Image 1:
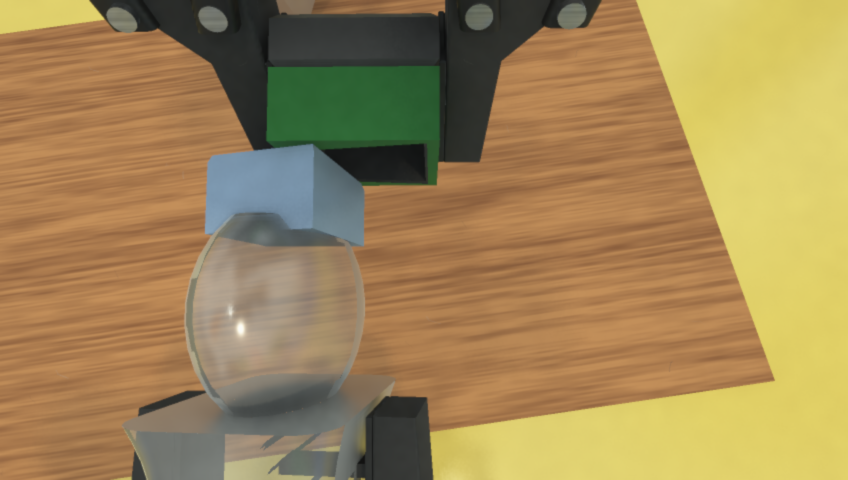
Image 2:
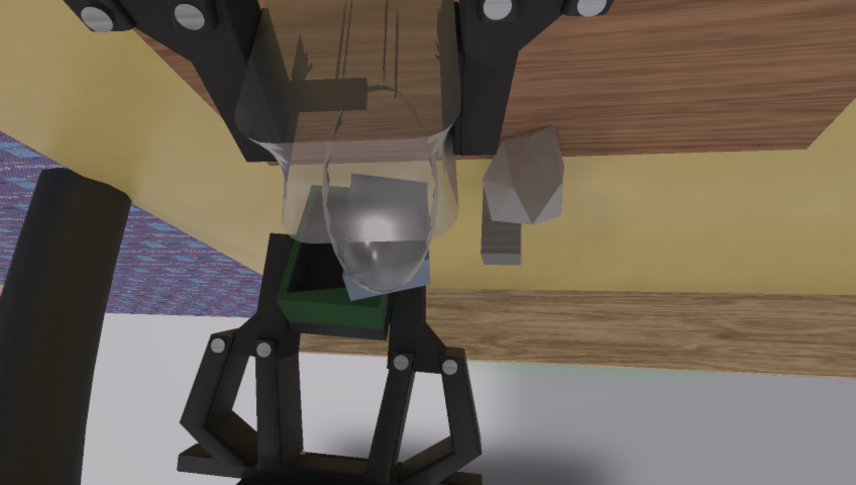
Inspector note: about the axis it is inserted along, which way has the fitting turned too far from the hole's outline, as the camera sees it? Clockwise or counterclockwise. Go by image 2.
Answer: counterclockwise
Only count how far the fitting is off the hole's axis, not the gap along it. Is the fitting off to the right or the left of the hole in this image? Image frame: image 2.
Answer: The right
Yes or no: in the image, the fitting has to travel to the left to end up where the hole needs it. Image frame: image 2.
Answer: Yes
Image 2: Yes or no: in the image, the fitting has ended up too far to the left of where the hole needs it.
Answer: No
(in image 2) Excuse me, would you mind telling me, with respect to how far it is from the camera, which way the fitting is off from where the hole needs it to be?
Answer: Too near the camera
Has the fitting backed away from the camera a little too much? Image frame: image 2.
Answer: No
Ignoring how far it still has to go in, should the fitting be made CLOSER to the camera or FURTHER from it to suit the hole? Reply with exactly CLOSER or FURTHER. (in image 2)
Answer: FURTHER
